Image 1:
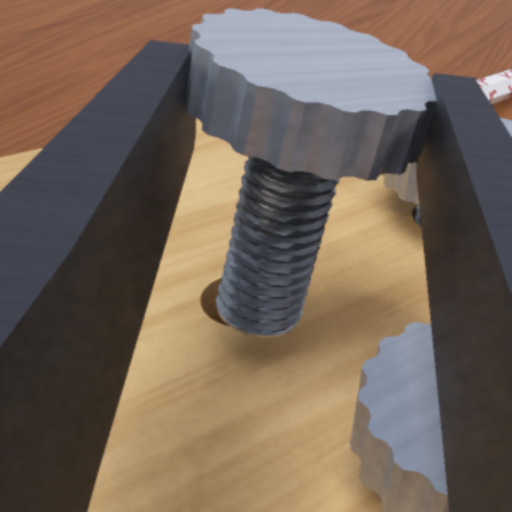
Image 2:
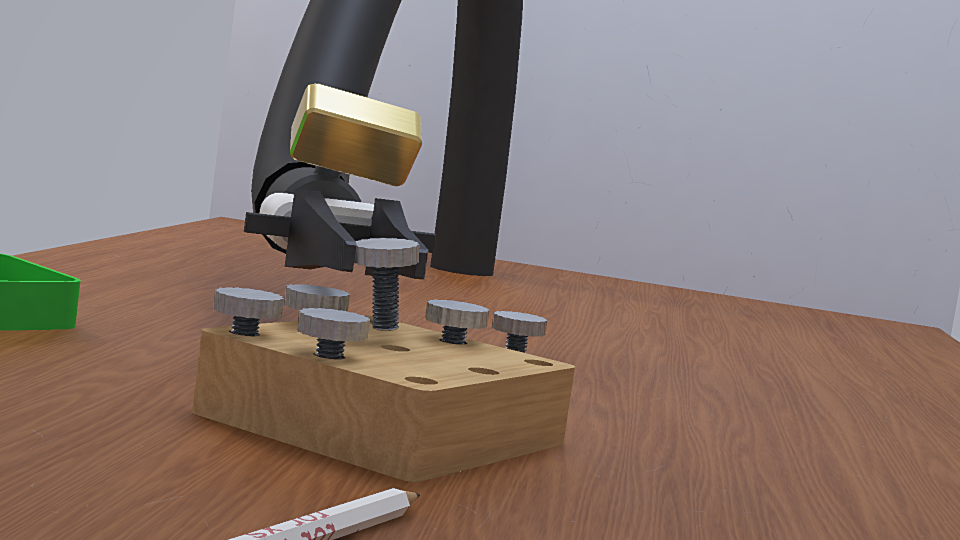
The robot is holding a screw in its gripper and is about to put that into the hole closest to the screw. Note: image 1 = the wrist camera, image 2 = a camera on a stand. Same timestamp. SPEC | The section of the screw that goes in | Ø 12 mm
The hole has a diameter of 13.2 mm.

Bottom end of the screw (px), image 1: [258, 311]
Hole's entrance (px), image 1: [244, 300]
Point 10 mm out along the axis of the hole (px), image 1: [246, 247]
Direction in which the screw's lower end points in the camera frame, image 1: [-0.27, 0.81, 0.52]
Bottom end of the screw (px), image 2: [385, 328]
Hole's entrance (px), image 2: [395, 348]
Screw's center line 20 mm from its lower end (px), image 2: [385, 283]
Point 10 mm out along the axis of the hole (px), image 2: [398, 325]
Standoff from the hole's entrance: 6.6 mm
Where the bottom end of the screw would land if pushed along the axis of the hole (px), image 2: [383, 342]
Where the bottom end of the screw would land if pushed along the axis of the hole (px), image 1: [255, 347]
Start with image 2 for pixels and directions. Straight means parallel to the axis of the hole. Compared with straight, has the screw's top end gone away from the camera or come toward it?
Toward
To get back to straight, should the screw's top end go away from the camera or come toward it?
Away
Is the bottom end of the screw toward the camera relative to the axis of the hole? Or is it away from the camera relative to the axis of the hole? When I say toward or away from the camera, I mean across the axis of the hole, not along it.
Away
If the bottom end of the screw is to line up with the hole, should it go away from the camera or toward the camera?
Toward
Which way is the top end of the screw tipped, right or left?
It's tipped left.
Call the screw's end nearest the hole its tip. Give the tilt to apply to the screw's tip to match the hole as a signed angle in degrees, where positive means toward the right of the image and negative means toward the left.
-7°
